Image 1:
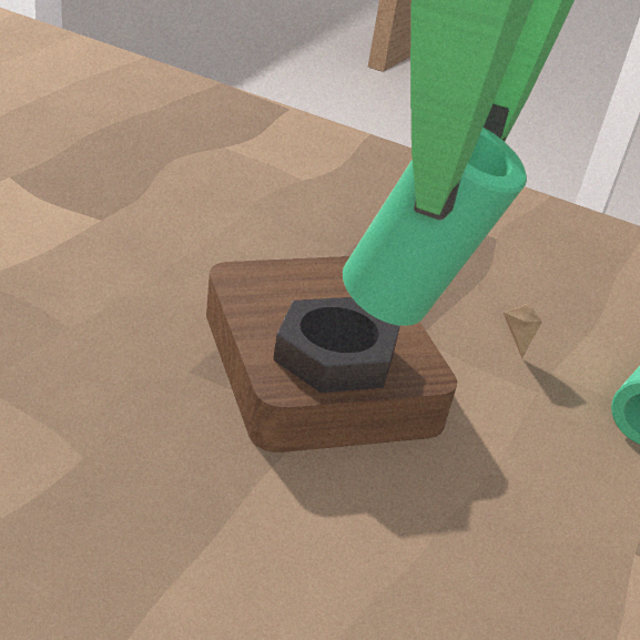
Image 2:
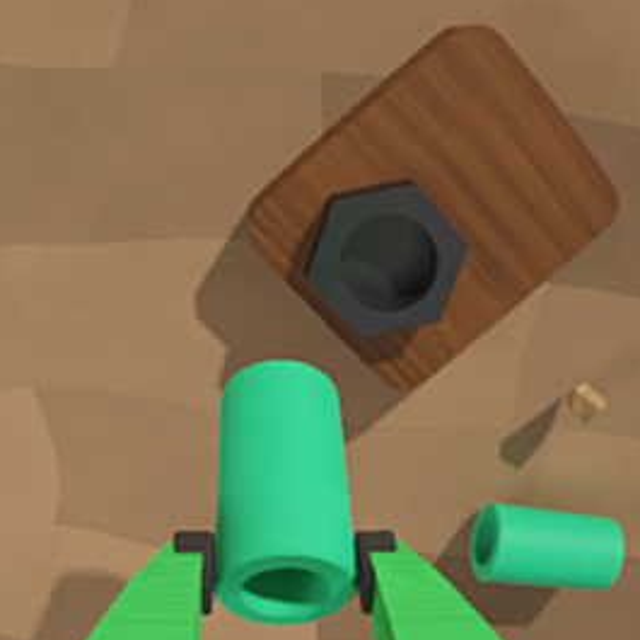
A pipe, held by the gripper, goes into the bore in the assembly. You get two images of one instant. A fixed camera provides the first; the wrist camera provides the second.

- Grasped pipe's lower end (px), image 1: (385, 289)
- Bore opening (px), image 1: (339, 329)
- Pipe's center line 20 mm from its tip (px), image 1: (420, 239)
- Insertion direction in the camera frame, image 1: [-0.09, 0.77, 0.63]
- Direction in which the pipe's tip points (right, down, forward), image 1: [-0.36, 0.60, 0.71]
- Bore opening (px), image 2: (389, 264)
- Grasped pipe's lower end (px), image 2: (278, 405)
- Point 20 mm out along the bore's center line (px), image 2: (402, 286)
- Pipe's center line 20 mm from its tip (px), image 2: (281, 472)
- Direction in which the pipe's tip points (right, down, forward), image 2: [-0.01, -0.72, 0.69]
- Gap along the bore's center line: 40.4 mm
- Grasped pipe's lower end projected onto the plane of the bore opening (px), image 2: (273, 341)
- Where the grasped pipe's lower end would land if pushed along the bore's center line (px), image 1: (361, 399)

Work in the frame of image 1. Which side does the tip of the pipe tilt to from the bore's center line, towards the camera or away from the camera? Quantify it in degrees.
7 deg away

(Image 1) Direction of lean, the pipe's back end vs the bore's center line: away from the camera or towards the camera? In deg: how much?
7 deg towards

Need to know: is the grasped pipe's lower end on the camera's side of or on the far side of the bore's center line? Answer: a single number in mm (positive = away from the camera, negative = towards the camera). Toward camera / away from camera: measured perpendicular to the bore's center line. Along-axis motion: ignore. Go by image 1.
-36.0

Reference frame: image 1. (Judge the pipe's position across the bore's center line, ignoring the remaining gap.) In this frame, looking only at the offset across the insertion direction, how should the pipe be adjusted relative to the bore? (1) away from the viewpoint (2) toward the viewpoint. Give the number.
1

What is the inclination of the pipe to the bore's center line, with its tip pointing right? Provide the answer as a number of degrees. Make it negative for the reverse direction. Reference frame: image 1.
-18

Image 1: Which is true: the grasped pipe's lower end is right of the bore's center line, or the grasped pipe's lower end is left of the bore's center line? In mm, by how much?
11.4 mm right
